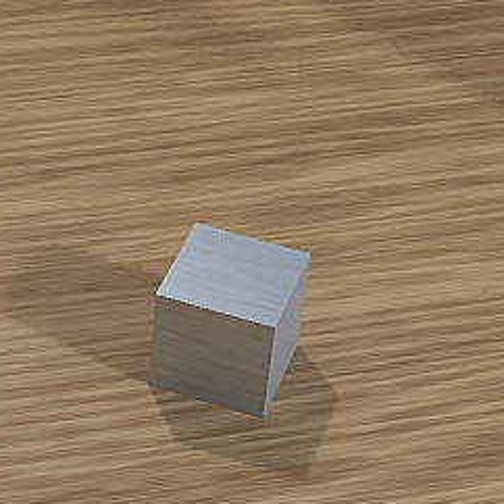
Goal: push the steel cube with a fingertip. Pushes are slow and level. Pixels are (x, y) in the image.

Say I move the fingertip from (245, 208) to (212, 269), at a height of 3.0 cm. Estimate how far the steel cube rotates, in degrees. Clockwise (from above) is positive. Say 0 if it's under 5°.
-21
